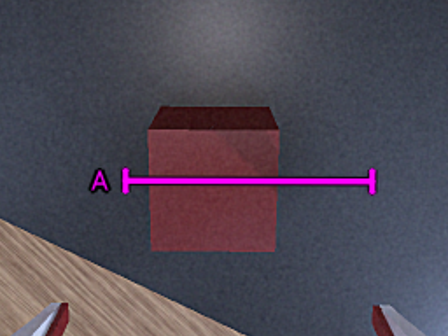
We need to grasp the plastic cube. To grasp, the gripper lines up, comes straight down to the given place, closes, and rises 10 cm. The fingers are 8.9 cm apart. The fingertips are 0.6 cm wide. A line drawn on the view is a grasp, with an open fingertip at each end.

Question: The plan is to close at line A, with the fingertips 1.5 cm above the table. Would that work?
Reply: Yes
